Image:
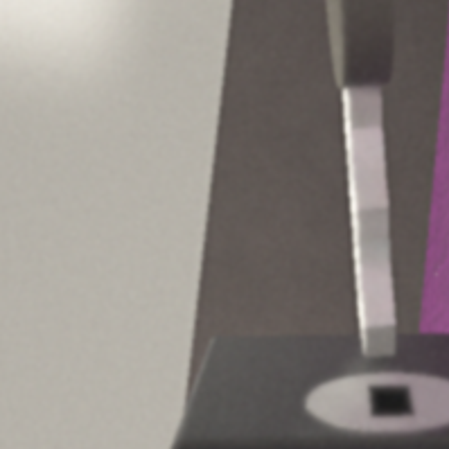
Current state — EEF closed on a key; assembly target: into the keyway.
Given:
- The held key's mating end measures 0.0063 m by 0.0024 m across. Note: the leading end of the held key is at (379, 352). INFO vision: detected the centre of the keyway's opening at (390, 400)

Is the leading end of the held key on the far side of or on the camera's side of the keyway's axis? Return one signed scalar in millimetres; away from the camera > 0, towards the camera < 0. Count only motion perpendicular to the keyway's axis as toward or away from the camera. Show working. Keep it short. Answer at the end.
Tip at (379, 352), keyway at (390, 400)
Gap along the axis ≈ 0.2 mm
Pushed straight in, it lands at (379, 355)
Its miss has a component of 45.4 px away from the camera
Scale that way ≈ 4.06 px/mm
Offset = 45.4 / 4.06 = 11.2 mm
=> 11.2

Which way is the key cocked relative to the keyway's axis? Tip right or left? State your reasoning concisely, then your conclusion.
Tip at (379, 352)
20 mm back along its center line: (362, 100)
If it were straight, that would be at (378, 99)
The difference has a component of 16.2 px left
At about 13.24 px/mm, that's 16.2 / 13.24 = 1.2 mm
Its back end leans asin(1.2 / 20) = 3° that way, so its tip points right
=> right
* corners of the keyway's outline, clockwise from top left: (367, 385), (409, 384), (415, 417), (370, 418)
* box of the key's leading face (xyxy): [363, 347, 394, 357]
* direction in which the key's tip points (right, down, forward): [0.08, 0.92, 0.39]
